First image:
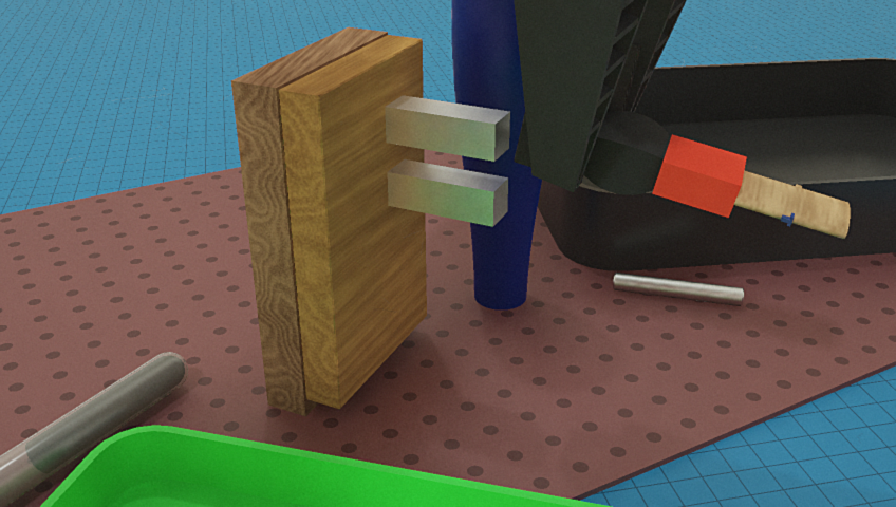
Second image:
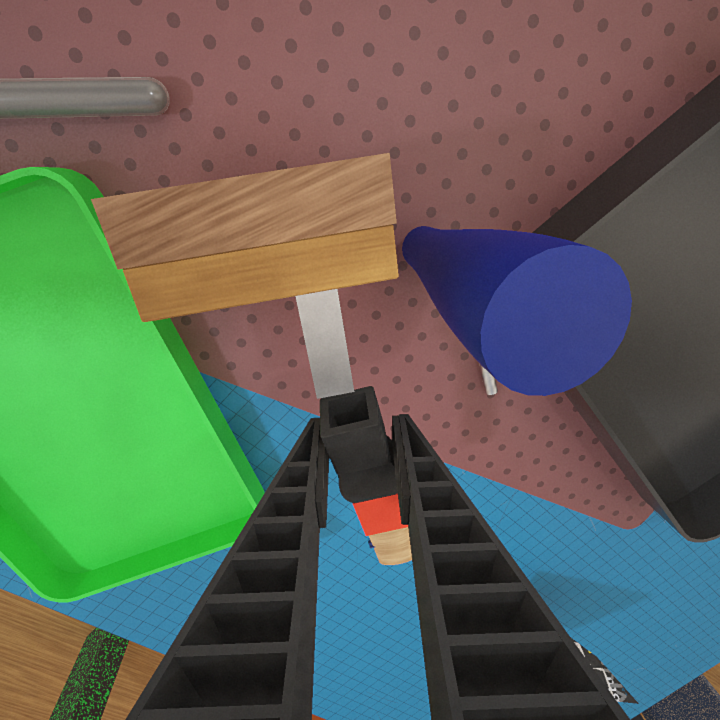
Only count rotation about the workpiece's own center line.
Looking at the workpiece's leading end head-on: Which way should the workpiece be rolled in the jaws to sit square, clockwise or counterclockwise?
Clockwise
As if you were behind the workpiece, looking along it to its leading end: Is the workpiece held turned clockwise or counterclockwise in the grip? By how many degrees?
Clockwise, 3.7 deg
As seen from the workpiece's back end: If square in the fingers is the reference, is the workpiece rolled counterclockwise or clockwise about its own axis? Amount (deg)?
Clockwise, 3.7 deg
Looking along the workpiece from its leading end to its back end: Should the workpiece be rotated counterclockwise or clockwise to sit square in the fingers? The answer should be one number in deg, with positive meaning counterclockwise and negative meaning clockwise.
-3.7
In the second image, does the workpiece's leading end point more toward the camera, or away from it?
Toward
